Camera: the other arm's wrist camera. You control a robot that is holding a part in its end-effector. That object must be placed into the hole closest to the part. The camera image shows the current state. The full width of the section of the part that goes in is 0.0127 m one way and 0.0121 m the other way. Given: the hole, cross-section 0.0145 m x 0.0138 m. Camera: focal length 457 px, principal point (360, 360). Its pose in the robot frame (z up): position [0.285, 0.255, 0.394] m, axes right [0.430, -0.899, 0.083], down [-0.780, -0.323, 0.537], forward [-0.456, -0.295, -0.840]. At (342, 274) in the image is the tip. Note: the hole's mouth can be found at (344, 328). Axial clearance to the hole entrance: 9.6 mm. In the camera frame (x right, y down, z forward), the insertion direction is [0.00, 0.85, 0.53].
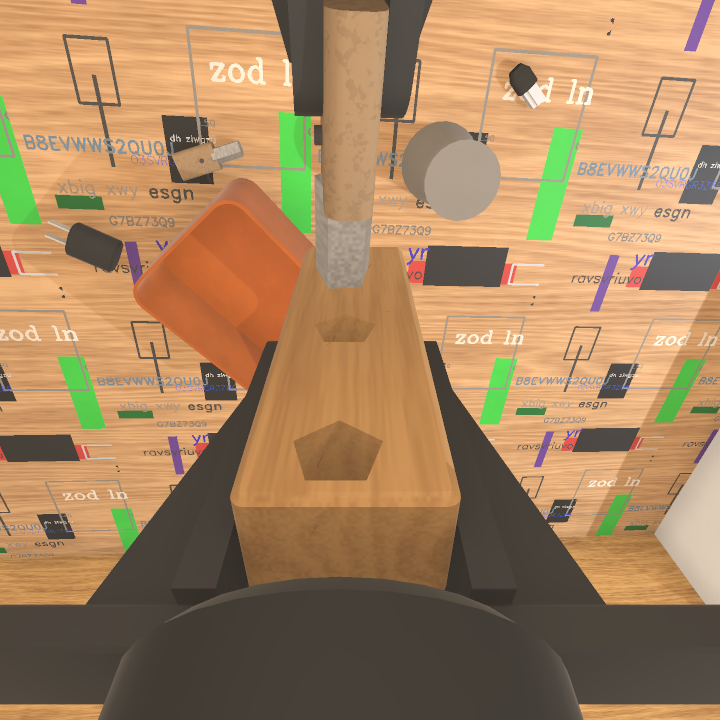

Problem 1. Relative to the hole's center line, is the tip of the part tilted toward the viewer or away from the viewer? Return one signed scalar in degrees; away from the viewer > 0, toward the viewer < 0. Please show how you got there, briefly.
If it were straight, the part would be seen about 69° from end-on
It's seen about 53° from end-on
Its tail end leans 69 - 53 = 16° toward the viewer, so its tip points away from the viewer
Final answer: 16

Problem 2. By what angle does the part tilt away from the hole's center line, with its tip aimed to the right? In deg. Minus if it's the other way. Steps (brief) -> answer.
Tip at (342, 274)
50 mm back along its center line: (351, 21)
If it were straight, that would be at (337, 16)
The difference has a component of 12.9 px to the right
At about 5.8 px/mm, that's 12.9 / 5.8 = 2.2 mm
Its tail end leans asin(2.2 / 50) = 3° that way, so its tip points to the left
Final answer: -3

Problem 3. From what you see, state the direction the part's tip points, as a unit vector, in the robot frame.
[-0.89, -0.39, -0.26]

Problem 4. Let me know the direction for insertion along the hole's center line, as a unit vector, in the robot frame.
[-0.90, -0.43, 0.02]

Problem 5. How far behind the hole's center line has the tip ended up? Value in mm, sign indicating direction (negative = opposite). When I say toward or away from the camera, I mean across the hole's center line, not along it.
9.8

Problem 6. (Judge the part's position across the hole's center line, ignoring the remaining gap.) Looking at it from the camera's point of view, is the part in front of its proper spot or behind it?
behind

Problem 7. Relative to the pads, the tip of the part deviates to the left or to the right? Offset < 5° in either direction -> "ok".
ok

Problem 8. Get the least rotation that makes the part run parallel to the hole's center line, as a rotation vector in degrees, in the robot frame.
[-7, 14, 2]
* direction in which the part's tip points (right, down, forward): [-0.05, 0.68, 0.73]
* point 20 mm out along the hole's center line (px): (343, 244)
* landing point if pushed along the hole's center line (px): (343, 310)
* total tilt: 16°
